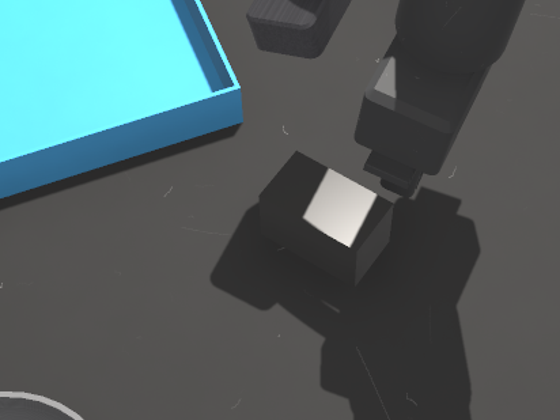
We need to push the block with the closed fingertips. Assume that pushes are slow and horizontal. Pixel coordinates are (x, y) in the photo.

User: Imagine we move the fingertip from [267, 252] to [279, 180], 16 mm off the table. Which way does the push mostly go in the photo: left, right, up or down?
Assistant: up

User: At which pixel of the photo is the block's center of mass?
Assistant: [325, 219]

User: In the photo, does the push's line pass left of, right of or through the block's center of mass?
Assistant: Left of it

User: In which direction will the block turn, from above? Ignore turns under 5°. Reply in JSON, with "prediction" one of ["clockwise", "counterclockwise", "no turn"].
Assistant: {"prediction": "clockwise"}
